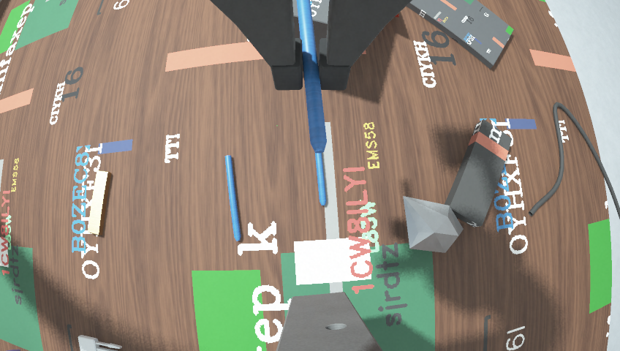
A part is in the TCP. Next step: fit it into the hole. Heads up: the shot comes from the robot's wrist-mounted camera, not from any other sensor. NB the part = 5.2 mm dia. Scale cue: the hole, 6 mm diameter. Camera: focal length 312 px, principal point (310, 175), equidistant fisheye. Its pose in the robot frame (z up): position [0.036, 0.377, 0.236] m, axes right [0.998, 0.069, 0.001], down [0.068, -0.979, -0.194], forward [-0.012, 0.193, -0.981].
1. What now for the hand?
It's lined up and straight, so slide it straight in.
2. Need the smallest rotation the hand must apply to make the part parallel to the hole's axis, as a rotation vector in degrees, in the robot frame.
[0, 0, 0]
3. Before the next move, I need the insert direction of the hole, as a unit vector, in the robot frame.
[0.16, -0.99, 0.00]
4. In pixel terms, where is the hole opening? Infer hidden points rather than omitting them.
(335, 326)
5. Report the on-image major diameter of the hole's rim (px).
20 px
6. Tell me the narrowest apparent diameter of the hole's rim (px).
6 px
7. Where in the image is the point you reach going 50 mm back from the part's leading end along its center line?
(306, 24)
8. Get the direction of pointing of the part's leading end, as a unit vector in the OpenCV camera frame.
[0.09, 0.98, -0.19]
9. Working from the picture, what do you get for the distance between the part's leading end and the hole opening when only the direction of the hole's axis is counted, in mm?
54 mm
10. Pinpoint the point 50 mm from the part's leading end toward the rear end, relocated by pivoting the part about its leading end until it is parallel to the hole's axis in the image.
(306, 24)
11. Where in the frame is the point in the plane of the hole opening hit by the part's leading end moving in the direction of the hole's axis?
(335, 326)
